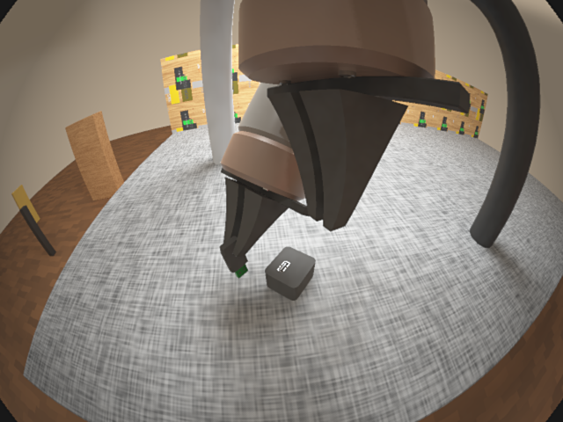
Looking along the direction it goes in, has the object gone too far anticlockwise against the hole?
No
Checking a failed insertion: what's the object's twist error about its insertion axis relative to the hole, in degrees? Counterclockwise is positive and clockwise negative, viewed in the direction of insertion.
-9°
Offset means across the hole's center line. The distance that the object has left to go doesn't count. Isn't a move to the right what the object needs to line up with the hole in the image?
Yes
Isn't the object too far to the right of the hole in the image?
No
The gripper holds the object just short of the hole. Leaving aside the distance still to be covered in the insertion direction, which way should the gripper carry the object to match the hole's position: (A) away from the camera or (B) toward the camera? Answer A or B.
A
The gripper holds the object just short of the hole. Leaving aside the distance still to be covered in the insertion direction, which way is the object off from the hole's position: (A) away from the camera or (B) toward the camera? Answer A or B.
B
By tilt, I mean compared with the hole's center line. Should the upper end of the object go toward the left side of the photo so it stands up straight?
No
